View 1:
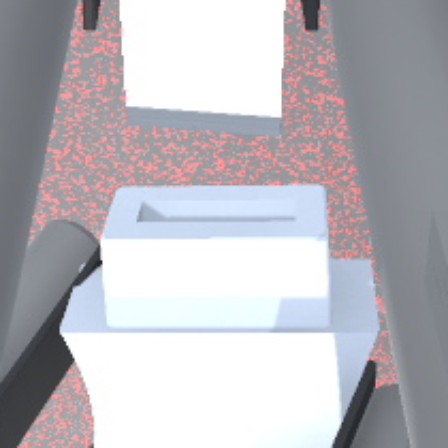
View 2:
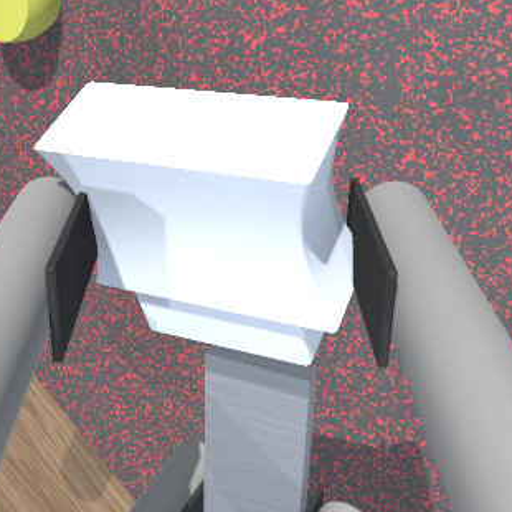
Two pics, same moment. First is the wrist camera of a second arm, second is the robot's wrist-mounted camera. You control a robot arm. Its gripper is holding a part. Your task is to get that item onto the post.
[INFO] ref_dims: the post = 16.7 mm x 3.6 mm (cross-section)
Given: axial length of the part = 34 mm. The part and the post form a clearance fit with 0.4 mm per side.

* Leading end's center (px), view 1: [216, 210]
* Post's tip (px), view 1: [204, 118]
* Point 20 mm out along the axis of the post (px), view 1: [206, 238]
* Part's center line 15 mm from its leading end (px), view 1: [223, 332]
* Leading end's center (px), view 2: [241, 316]
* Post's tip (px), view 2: [260, 360]
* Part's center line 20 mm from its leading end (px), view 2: [211, 215]
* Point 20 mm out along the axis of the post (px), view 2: [265, 243]
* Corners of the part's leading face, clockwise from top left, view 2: [182, 272], [337, 301], [310, 368], [148, 330]
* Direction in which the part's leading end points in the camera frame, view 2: [0.21, 0.71, 0.67]
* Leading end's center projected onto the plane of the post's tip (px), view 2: [239, 372]
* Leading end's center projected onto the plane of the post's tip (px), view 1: [216, 148]

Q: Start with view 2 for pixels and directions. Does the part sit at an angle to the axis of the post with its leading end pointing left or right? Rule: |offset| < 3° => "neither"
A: Right

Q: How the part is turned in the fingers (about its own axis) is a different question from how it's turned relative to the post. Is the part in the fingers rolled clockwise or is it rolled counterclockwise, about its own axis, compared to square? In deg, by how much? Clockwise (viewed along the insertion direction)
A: 23° clockwise

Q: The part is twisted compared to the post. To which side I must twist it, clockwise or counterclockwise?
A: Counterclockwise

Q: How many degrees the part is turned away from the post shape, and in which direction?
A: 2° clockwise

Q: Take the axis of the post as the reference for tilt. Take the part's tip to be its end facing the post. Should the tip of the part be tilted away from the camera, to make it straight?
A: No

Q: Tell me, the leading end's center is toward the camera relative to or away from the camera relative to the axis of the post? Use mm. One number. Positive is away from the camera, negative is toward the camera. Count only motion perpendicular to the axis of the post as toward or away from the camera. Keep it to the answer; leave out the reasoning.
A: -3.3

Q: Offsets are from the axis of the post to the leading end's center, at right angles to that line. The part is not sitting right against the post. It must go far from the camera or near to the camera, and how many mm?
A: Far from the camera, by 3.3 mm.

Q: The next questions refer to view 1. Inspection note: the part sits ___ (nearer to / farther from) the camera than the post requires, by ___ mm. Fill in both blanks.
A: Nearer to, 4.3 mm

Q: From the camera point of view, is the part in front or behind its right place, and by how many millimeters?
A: In front, 4.3 mm
